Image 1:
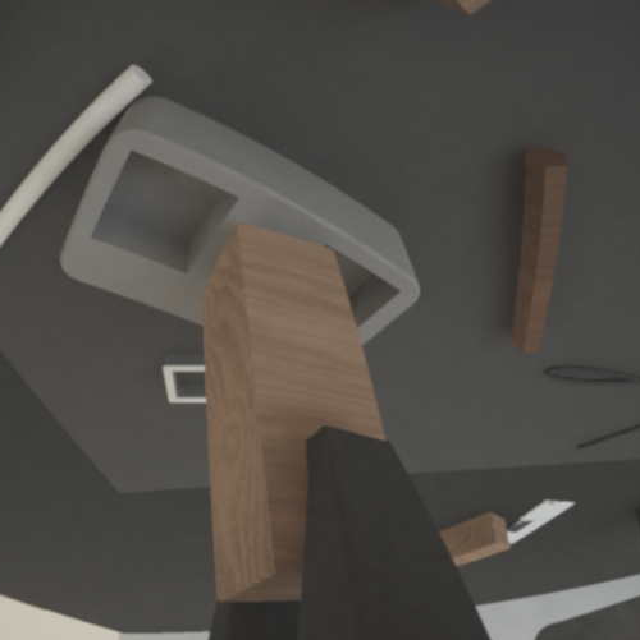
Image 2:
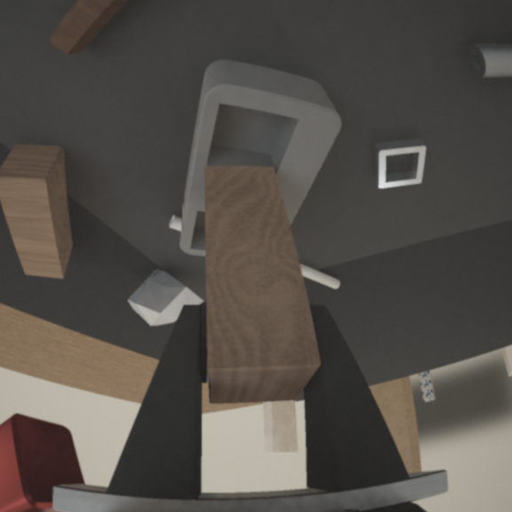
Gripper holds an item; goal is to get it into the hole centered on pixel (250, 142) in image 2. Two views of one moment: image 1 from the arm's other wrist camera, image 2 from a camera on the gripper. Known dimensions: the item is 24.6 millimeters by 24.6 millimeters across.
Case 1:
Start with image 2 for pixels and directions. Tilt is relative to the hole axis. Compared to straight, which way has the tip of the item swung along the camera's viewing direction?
Away from the camera

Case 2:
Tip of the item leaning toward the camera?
No

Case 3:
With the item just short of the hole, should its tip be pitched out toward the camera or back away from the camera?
Out toward the camera

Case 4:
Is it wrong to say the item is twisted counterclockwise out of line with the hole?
No

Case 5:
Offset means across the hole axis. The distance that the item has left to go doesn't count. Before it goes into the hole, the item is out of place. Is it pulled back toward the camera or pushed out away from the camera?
Pushed out

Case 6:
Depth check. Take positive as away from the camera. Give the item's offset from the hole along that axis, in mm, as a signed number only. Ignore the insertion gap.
+20.8

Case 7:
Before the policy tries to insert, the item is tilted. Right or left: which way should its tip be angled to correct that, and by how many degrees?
Right, 2 degrees

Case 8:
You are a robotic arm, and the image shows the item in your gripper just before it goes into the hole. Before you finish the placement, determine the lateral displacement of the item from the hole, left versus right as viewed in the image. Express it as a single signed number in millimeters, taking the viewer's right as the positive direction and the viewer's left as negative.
-6.5 mm

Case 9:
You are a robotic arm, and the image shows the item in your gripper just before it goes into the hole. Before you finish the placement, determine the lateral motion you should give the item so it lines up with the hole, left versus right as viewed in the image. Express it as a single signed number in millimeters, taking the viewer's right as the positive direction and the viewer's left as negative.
+6.5 mm

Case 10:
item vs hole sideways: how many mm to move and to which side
6.5 mm, right
